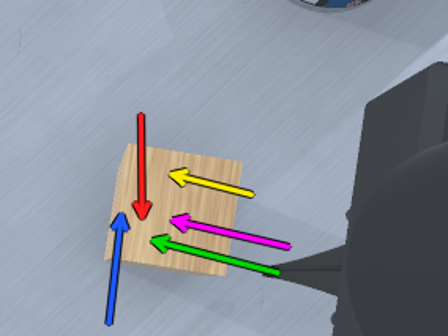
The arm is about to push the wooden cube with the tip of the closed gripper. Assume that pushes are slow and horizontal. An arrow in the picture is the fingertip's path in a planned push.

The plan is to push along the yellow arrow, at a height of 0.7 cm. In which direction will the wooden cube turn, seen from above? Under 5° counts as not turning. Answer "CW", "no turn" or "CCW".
CCW
